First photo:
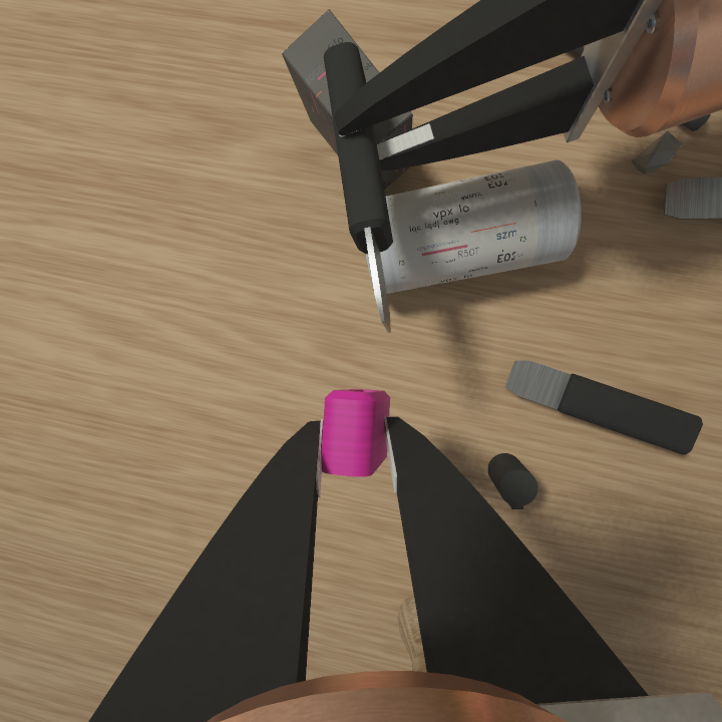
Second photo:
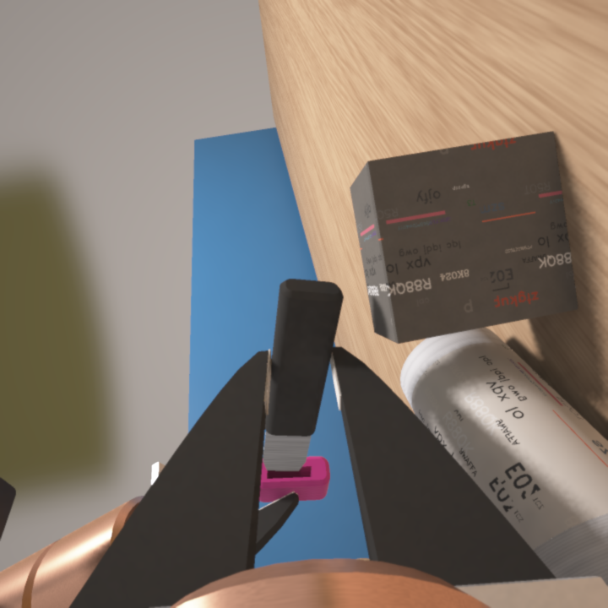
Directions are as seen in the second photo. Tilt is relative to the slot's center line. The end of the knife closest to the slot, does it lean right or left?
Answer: It leans left.
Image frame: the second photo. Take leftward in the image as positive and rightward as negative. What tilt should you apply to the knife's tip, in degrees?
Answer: -6°
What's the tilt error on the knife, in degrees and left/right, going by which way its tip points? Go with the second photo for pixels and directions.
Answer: 6° left
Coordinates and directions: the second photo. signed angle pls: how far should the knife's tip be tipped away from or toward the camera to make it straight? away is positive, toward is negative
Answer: +13°
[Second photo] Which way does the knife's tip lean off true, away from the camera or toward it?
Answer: Toward
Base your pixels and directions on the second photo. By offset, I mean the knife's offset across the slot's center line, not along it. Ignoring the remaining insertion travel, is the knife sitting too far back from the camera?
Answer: No.
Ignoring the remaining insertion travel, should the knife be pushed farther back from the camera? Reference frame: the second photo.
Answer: Yes.
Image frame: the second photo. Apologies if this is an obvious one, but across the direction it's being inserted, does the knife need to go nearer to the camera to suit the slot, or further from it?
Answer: further
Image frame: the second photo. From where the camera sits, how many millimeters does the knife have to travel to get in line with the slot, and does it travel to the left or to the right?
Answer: 3.5 mm, to the right
